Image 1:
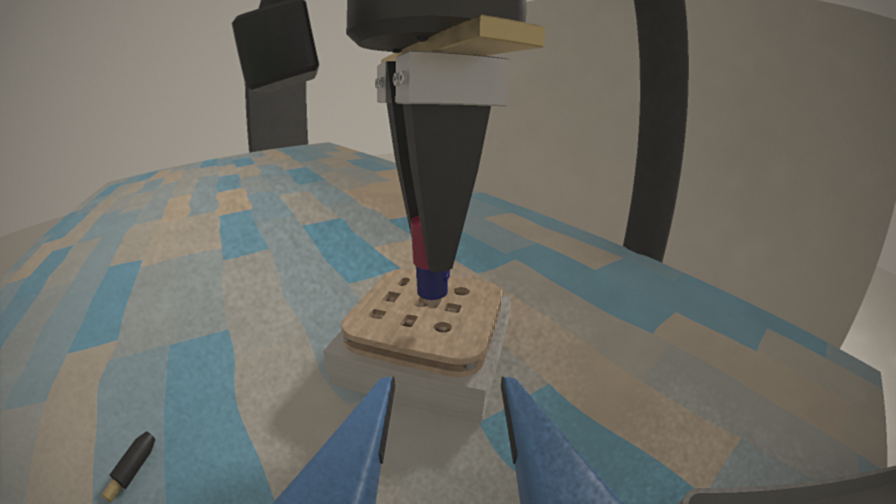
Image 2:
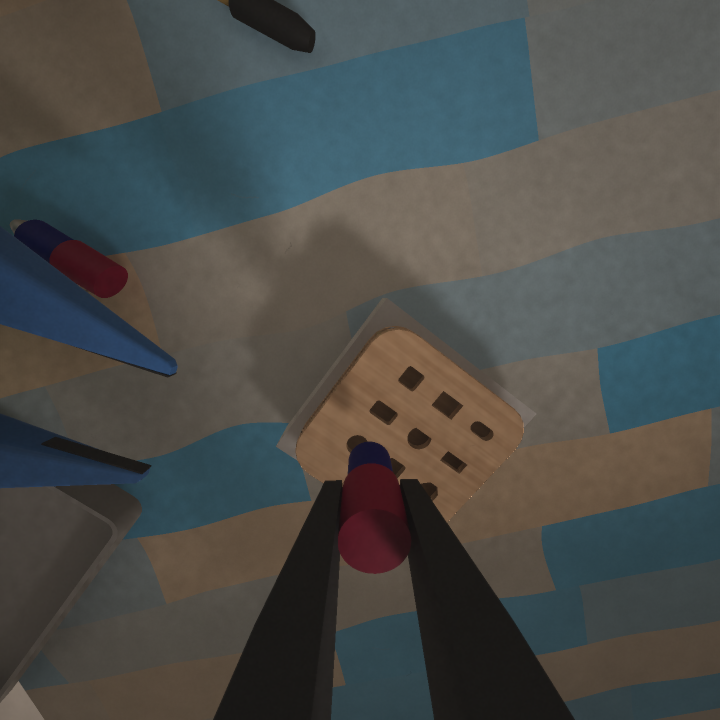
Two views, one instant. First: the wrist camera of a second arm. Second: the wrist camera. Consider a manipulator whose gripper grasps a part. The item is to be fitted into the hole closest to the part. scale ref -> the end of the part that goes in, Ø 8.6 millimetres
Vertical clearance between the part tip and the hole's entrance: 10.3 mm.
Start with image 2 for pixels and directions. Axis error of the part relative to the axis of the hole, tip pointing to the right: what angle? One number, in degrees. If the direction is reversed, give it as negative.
0
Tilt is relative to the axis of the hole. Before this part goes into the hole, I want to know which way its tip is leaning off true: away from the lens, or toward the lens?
Away from the lens
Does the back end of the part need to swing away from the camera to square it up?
Yes
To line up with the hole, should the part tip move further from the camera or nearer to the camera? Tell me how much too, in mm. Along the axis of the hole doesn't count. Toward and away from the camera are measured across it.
further, 3.5 mm
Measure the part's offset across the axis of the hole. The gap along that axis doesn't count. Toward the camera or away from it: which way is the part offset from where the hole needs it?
Toward
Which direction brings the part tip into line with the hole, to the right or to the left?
left
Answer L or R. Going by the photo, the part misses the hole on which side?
R
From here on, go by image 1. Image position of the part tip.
(433, 305)
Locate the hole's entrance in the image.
(442, 327)
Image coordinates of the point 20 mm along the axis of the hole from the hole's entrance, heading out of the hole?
(443, 290)
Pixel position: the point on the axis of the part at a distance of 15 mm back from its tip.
(432, 277)
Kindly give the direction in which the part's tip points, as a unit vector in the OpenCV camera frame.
[0.01, 0.91, 0.42]
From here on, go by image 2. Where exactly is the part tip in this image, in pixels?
(368, 450)
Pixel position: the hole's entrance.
(357, 445)
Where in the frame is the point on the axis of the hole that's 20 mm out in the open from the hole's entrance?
(357, 475)
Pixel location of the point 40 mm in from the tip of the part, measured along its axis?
(373, 534)
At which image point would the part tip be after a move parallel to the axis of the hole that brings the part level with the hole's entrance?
(367, 437)
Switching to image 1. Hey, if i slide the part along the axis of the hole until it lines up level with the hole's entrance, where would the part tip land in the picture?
(432, 323)
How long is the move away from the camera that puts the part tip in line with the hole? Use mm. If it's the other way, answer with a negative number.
-2.7
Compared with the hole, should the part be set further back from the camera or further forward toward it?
Further forward
